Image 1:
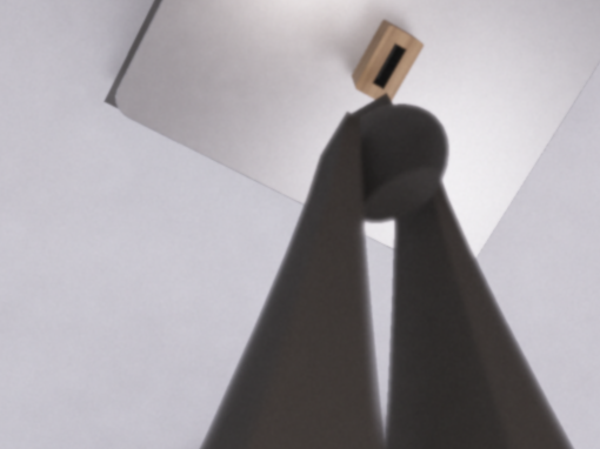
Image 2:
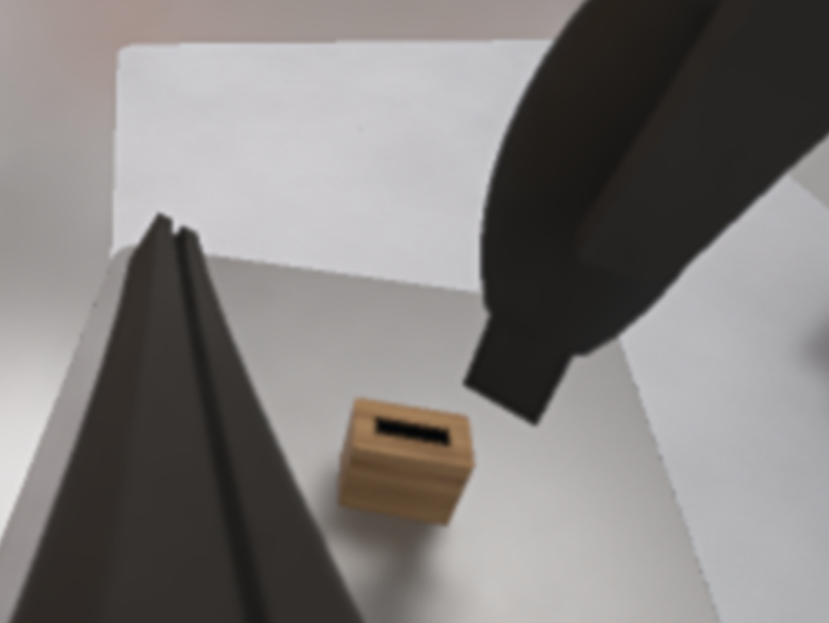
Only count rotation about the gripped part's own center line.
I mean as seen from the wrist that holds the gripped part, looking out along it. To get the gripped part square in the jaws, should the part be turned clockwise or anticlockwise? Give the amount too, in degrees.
30.5 degrees anticlockwise
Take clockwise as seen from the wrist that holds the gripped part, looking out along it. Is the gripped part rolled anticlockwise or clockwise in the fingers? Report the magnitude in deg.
30.5 degrees clockwise
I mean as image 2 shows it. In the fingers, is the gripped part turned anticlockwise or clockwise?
clockwise
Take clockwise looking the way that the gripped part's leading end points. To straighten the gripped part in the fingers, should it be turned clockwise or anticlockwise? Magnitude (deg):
30.5 degrees anticlockwise
